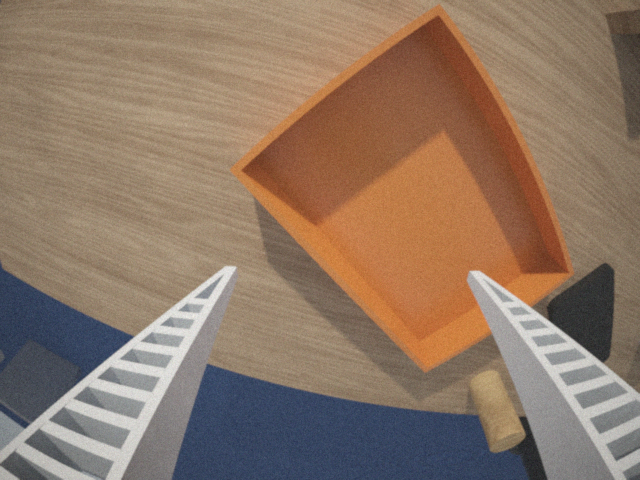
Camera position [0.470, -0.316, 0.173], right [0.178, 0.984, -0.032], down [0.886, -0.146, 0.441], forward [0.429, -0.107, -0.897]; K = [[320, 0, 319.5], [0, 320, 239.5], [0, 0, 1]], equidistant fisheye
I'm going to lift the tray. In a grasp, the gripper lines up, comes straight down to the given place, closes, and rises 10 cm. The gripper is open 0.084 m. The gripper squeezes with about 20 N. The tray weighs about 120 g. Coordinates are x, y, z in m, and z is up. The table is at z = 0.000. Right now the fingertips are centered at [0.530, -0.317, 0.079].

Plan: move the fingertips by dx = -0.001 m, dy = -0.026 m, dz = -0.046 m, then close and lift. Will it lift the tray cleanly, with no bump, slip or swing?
No.

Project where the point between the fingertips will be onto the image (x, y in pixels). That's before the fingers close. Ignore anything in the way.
[296, 229]

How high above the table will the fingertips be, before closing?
0.033 m
